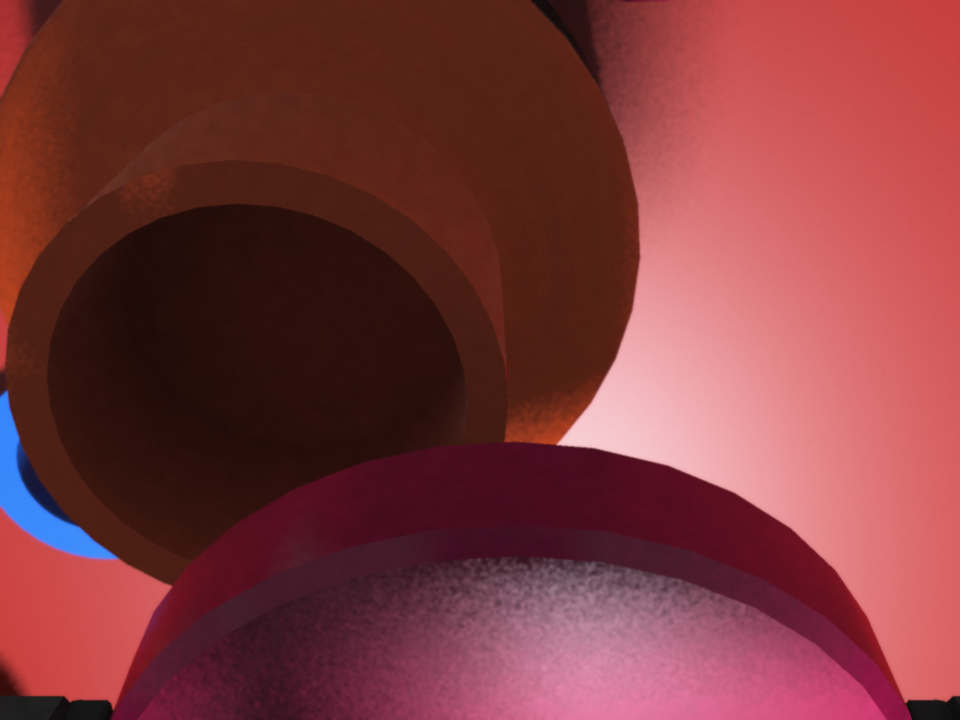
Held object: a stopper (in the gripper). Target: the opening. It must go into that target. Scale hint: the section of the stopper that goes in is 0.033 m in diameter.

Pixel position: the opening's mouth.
x=258, y=404
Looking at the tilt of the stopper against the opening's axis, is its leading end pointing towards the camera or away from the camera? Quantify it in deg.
4° towards
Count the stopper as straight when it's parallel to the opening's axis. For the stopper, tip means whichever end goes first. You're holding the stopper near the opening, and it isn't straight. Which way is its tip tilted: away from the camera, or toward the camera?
toward
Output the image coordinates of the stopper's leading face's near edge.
x=535, y=448
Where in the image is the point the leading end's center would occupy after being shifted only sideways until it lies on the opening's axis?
x=228, y=483
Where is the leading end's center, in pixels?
x=502, y=587
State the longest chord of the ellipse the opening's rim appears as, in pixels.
423
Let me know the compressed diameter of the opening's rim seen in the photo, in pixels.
364
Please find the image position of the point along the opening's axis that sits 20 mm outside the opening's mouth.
x=202, y=551
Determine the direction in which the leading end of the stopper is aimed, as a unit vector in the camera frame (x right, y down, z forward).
[0.00, -0.49, 0.87]
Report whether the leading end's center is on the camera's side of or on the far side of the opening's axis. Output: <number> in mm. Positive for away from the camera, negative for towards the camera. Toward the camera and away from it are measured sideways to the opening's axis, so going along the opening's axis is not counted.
5.6
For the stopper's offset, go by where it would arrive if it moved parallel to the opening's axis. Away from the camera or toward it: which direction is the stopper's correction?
Toward the camera.
